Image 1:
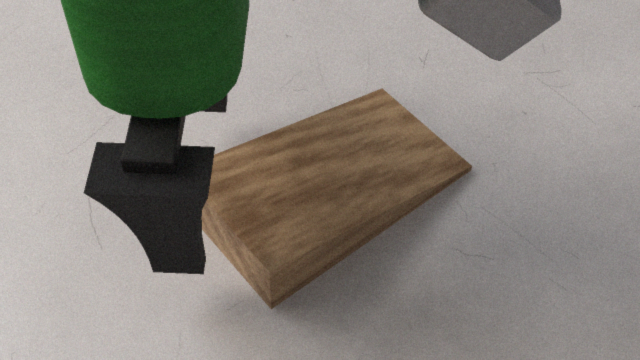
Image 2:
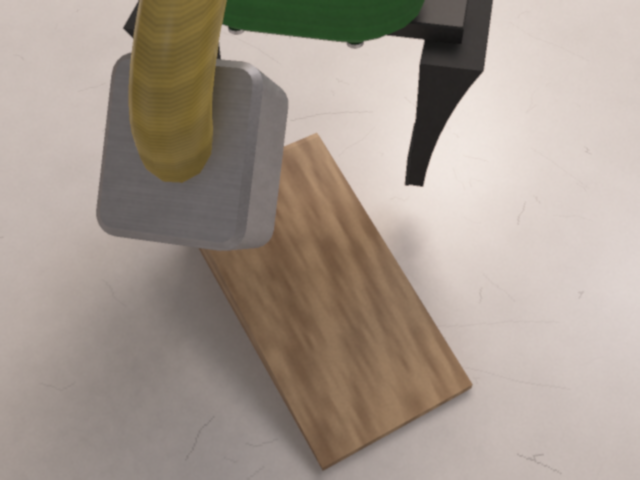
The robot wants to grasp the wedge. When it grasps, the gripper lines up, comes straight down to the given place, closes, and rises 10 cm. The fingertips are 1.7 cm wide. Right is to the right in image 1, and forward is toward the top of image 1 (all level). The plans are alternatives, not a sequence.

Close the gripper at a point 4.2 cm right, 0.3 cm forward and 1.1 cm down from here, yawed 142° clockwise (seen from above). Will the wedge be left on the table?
No

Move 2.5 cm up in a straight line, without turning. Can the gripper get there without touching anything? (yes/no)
yes

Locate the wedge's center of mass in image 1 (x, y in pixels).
[305, 194]
